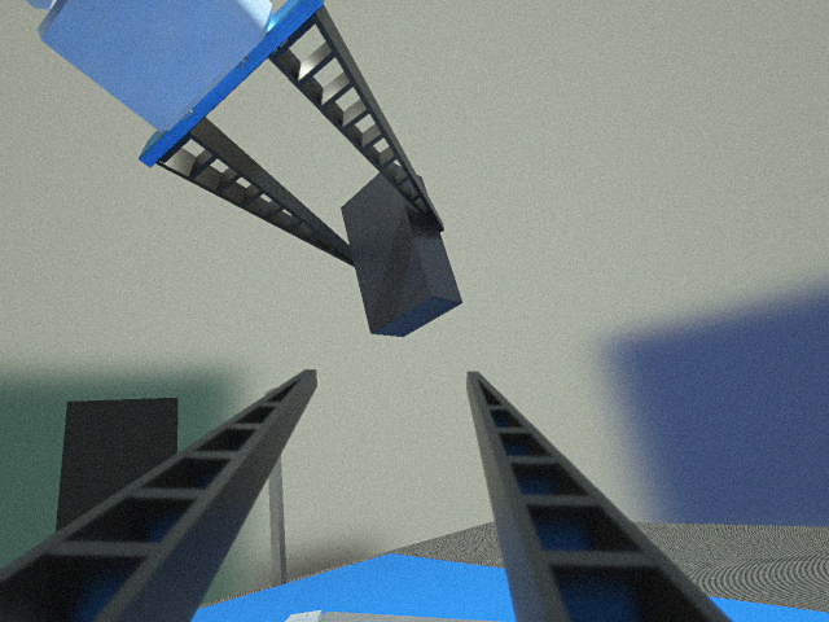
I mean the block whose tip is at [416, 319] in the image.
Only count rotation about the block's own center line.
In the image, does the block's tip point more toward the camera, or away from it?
toward
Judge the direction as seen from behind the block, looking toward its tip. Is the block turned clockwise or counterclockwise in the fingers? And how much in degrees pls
11° clockwise
